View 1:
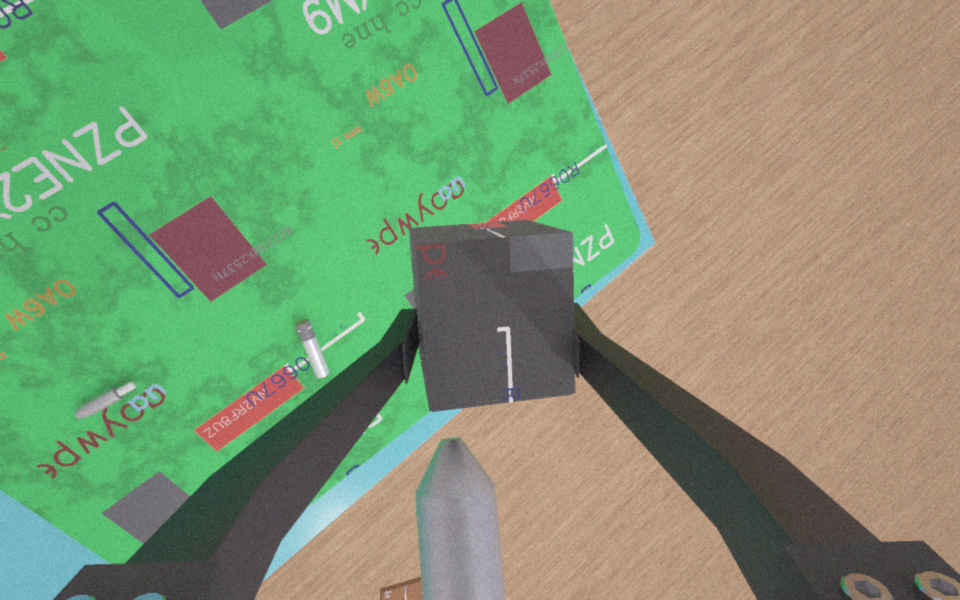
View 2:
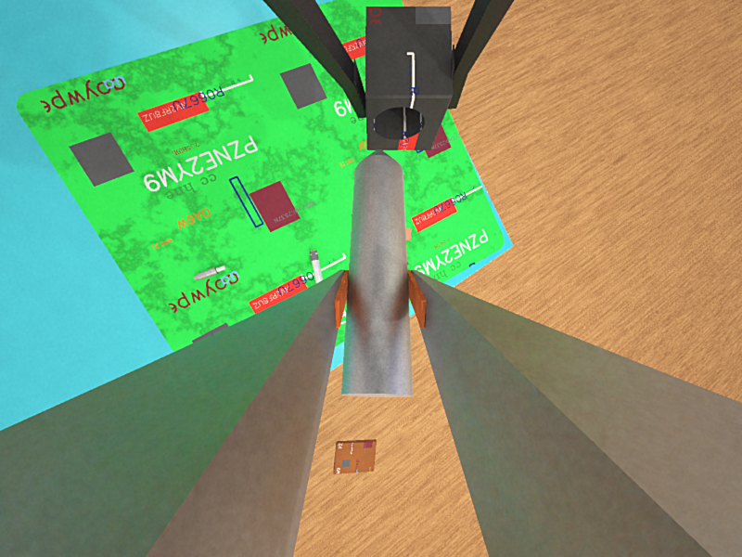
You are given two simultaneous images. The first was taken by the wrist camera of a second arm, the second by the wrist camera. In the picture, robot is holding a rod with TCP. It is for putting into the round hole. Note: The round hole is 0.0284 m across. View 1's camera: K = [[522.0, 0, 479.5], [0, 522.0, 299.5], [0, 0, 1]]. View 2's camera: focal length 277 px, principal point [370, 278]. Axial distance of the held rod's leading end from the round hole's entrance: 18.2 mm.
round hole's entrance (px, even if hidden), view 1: [480, 378]
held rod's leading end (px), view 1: [450, 439]
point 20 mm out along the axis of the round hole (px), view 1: [483, 436]
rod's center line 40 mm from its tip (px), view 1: [462, 572]
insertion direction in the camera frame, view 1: [-0.05, -0.97, -0.23]
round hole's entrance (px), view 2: [398, 124]
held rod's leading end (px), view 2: [378, 154]
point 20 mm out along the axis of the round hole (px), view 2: [398, 160]
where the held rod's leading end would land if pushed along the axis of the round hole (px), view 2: [378, 122]
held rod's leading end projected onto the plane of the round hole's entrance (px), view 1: [446, 385]

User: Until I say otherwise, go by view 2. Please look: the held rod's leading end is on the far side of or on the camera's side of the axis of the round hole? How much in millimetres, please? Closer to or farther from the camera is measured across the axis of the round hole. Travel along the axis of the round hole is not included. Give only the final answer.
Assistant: camera's side, 3.1 mm

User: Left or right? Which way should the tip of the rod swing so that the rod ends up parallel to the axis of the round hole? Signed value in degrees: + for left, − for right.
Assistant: -0.4

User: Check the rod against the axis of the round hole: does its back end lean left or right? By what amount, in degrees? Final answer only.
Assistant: right, 0.4 deg

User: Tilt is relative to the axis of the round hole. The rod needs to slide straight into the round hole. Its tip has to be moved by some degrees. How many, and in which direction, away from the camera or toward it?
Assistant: 21.2 degrees, toward the camera.

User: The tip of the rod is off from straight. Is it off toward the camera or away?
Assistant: away

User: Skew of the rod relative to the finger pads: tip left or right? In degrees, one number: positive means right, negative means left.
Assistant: 1.0
